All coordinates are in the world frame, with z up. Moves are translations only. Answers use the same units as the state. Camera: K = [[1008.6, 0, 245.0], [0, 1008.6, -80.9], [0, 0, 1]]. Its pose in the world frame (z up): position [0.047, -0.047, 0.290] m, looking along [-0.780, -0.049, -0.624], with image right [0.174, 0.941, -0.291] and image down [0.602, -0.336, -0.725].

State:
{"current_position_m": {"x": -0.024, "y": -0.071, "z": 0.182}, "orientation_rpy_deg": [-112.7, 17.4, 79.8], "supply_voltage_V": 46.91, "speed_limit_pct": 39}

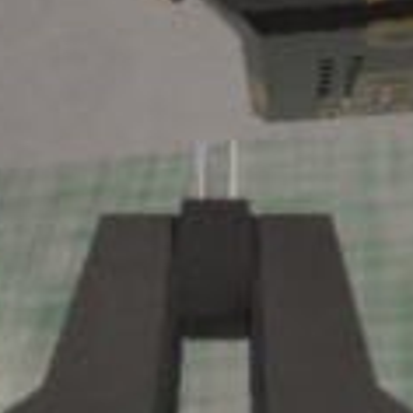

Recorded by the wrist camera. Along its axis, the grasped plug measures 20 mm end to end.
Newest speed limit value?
39%
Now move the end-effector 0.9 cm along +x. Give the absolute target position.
{"x": -0.015, "y": -0.071, "z": 0.182}
